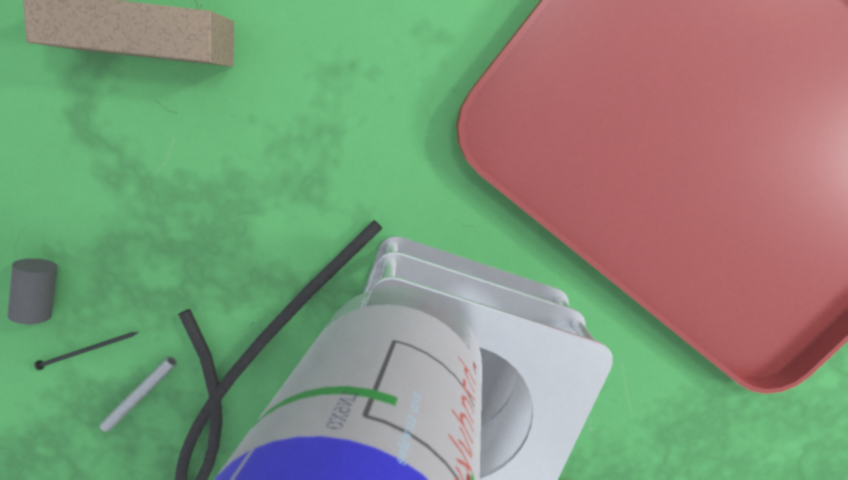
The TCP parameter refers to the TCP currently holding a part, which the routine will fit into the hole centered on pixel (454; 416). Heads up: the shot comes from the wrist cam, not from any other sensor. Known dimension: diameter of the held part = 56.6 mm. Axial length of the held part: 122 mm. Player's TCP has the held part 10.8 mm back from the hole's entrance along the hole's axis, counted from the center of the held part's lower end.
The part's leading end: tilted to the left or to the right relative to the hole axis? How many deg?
Right, 8°
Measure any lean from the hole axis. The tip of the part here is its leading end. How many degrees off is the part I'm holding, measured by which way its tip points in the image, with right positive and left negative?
8°
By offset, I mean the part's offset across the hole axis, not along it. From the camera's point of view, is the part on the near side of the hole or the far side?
The near side.
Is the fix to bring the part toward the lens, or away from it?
Away from the lens, 30 mm.
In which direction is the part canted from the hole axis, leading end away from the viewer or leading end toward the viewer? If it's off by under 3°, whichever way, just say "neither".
neither
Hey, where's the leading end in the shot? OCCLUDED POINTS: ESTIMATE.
x=400, y=361
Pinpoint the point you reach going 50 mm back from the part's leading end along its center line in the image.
x=369, y=452
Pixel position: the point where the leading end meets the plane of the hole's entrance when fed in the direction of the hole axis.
x=401, y=347
